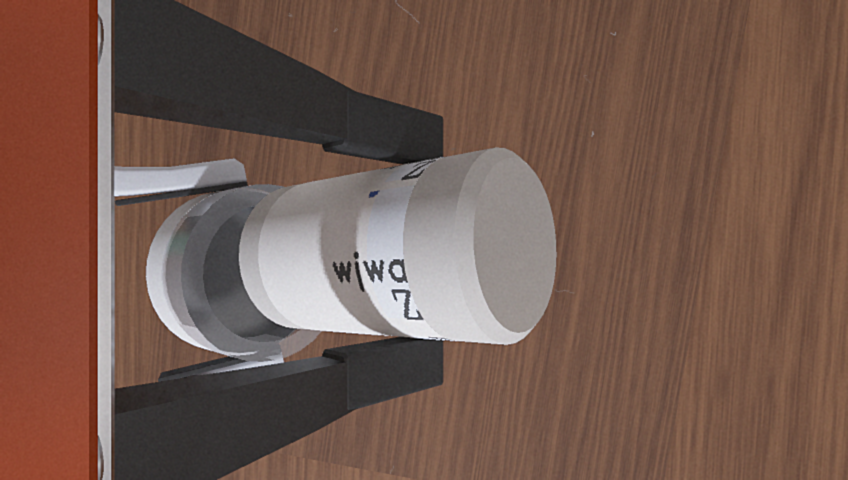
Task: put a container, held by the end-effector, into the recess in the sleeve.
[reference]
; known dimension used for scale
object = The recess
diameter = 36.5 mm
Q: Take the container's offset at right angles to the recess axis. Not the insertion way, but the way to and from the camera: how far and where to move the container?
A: 3 mm farther from the camera
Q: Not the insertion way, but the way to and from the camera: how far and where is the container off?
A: 3 mm too close to the camera
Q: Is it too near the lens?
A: Yes
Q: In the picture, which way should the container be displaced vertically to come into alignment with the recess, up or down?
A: Down
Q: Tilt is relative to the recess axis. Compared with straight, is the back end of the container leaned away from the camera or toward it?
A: Away from the camera
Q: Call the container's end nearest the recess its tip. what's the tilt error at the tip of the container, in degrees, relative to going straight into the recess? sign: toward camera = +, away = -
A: +6°
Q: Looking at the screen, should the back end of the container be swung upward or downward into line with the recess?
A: downward
